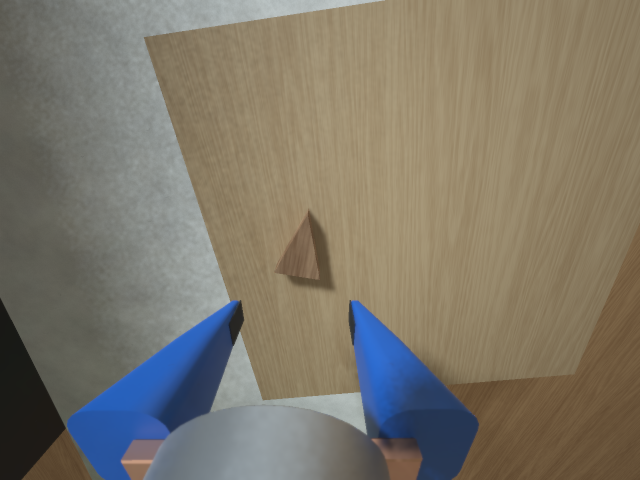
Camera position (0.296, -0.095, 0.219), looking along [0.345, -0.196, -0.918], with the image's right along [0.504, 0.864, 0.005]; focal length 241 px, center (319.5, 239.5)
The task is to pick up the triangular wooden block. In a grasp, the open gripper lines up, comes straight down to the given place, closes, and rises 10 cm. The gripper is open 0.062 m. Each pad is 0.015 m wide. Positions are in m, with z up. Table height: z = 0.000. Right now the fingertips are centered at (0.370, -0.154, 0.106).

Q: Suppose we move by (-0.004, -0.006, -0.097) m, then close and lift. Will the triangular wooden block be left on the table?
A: No

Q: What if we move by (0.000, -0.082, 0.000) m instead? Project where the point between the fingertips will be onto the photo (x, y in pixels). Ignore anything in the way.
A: (190, 361)

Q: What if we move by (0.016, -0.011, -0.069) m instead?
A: (302, 276)

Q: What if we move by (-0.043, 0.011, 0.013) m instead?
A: (264, 255)

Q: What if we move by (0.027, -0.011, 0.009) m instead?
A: (302, 359)
